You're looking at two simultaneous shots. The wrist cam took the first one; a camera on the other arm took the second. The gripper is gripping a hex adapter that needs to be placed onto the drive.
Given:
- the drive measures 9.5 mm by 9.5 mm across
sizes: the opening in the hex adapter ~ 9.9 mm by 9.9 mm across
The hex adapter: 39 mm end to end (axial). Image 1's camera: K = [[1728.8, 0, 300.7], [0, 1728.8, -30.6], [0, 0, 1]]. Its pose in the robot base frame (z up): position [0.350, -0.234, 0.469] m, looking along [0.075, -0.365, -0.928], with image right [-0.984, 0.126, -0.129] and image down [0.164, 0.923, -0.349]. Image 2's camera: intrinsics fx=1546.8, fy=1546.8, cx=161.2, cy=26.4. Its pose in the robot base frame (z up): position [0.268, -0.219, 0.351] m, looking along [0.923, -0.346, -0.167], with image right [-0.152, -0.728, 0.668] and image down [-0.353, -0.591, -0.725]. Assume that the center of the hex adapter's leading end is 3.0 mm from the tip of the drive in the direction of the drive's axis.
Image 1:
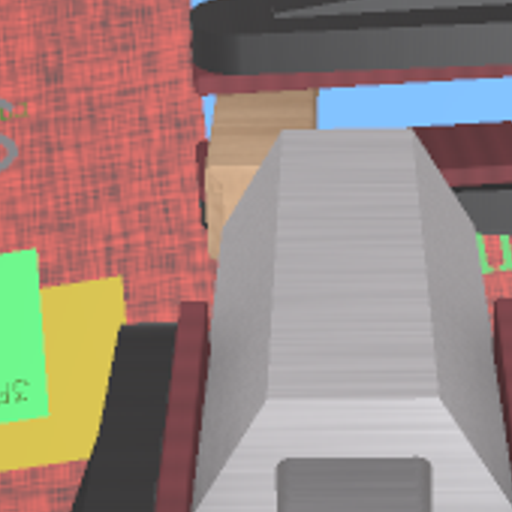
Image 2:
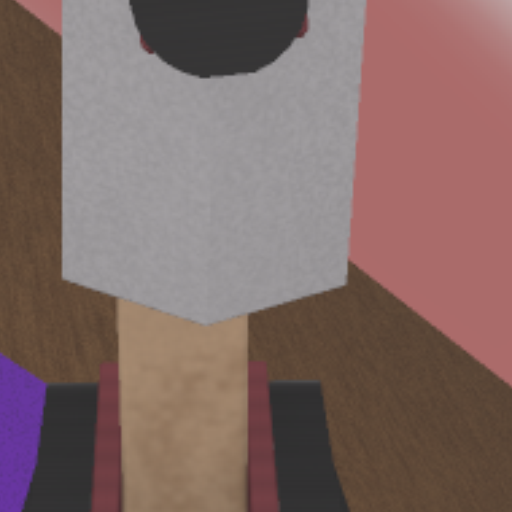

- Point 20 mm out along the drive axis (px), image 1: (248, 357)
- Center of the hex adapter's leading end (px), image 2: (202, 245)

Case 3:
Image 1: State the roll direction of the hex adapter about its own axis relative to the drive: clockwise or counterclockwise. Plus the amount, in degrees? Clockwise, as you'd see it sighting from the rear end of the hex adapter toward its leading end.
0°
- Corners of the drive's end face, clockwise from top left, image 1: (213, 184), (303, 183), (305, 261), (216, 261)
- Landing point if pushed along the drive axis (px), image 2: (202, 284)
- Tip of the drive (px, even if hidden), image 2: (181, 231)
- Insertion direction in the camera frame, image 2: [0.02, 0.94, 0.35]
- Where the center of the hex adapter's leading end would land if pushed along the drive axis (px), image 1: (347, 207)
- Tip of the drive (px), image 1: (259, 223)
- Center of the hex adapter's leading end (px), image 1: (348, 225)

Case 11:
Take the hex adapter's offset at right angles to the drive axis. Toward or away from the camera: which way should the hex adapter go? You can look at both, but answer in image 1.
Away from the camera
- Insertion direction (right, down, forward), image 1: [0.02, -0.38, 0.92]

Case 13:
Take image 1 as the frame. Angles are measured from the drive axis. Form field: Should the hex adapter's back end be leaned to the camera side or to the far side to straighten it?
The back end should be leaned 2° to the far side.

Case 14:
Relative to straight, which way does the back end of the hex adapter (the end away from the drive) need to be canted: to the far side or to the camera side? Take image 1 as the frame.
Far side

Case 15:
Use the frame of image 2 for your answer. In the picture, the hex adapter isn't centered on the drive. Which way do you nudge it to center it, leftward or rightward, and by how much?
Leftward, 1.5 mm

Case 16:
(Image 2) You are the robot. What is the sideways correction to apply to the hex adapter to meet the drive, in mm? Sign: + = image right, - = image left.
-1.5 mm

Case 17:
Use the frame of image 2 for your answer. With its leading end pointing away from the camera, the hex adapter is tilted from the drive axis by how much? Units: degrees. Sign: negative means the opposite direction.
0
